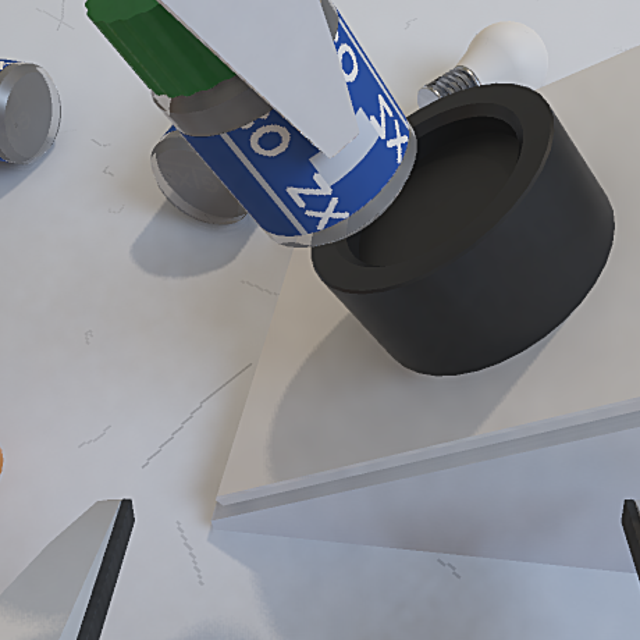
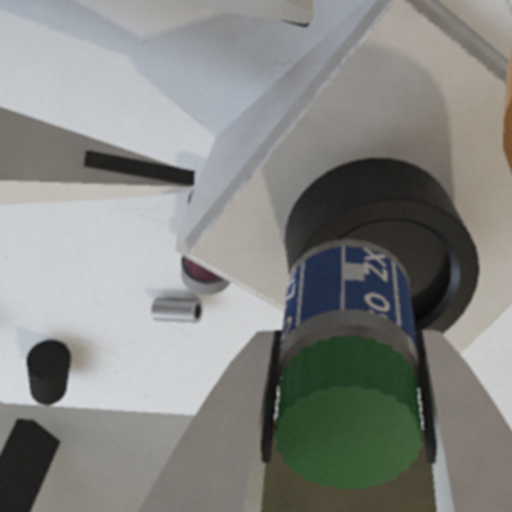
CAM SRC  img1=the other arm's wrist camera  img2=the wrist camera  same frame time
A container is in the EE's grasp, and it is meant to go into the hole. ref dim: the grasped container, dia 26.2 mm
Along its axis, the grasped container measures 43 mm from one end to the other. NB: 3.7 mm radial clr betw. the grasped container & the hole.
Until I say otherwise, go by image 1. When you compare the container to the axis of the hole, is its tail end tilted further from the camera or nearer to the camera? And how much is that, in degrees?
Nearer, 8°
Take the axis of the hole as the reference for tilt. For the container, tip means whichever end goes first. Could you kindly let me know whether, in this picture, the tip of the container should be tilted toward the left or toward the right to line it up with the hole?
The tip should be tilted toward the right.
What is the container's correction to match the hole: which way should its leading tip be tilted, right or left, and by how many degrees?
Right, 3 degrees
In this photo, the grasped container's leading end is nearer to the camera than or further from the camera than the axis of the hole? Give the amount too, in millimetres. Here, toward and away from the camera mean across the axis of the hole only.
Nearer, 13.2 mm
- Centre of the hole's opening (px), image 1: (423, 181)
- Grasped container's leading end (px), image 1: (342, 186)
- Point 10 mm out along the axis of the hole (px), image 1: (390, 139)
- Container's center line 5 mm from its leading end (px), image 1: (325, 163)
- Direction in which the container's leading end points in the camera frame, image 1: [0.48, 0.58, 0.66]
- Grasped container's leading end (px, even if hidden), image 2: (348, 284)
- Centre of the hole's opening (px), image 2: (386, 283)
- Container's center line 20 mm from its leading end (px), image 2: (348, 347)
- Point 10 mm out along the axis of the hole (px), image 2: (394, 307)
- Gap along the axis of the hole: 15.8 mm
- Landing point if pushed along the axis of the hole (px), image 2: (338, 245)
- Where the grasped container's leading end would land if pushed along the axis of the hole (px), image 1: (400, 255)
